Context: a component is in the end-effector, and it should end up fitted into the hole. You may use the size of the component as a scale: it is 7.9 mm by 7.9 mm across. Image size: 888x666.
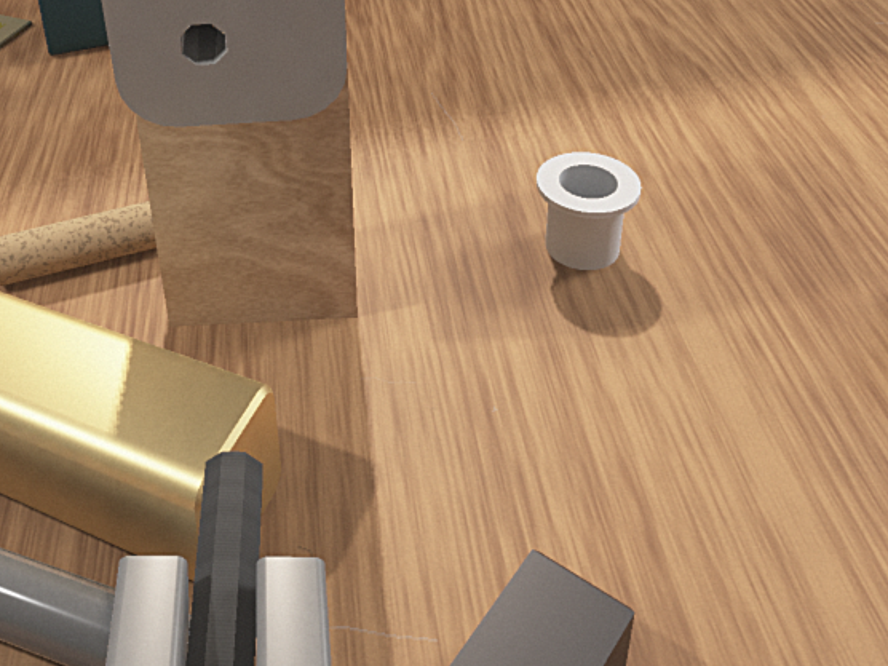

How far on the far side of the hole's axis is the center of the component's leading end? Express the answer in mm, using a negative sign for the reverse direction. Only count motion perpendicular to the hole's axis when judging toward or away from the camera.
16.0
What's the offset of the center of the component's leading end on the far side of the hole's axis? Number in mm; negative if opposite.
16.0
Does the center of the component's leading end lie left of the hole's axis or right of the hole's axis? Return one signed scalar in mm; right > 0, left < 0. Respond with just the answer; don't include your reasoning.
9.4
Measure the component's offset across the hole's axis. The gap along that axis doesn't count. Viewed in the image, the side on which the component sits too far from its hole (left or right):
Right
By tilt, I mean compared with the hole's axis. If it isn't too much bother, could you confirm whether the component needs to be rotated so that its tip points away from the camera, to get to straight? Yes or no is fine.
Yes
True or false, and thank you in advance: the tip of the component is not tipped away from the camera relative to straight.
True
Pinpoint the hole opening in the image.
(203, 44)
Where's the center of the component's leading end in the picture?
(234, 467)
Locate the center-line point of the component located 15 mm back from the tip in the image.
(227, 570)
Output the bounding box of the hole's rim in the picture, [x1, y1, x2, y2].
[180, 24, 226, 63]
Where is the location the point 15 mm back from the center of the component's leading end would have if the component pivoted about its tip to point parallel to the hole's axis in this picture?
(231, 567)
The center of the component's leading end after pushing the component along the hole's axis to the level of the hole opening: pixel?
(244, 113)
